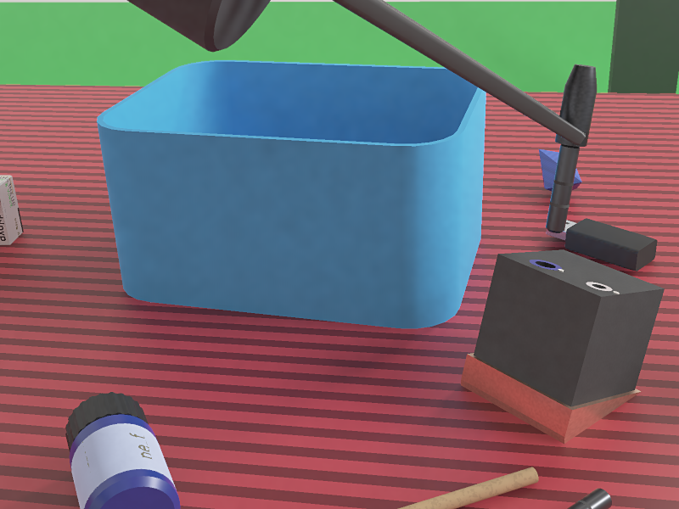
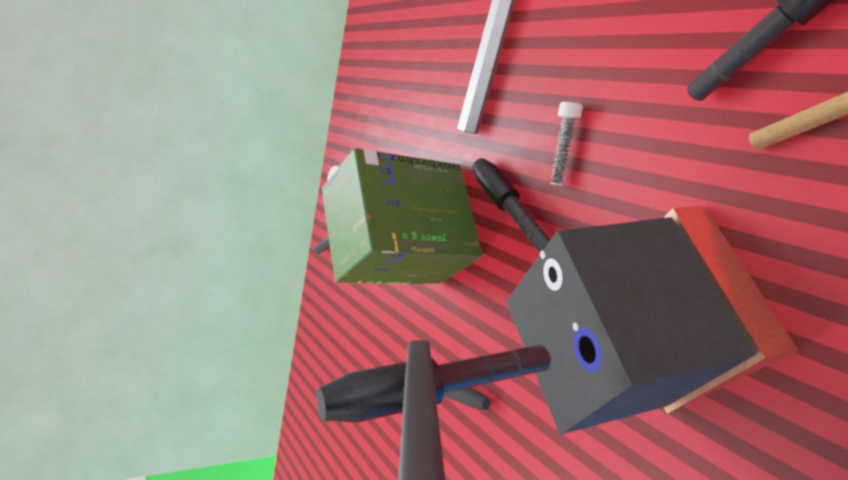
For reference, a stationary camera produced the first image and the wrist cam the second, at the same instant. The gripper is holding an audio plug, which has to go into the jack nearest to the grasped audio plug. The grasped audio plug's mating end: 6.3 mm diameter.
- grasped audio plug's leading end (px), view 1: (554, 231)
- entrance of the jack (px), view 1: (545, 264)
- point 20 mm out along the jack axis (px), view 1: (559, 208)
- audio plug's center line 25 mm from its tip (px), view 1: (567, 158)
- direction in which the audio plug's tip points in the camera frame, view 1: [-0.11, 0.95, 0.30]
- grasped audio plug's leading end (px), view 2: (545, 357)
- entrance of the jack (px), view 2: (587, 349)
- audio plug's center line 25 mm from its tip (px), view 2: (453, 376)
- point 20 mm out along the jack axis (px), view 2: (516, 364)
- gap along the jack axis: 12.0 mm
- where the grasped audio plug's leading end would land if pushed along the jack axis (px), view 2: (586, 348)
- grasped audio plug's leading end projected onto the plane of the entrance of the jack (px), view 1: (545, 265)

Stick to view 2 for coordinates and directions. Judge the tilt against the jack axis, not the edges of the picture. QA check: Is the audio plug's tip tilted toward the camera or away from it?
The tip is tilted 5° away from the camera.

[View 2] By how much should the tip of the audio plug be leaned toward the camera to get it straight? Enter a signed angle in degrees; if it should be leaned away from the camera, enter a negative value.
5°

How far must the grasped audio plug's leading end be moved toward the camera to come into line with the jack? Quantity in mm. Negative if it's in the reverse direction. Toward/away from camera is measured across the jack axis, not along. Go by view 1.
-0.3
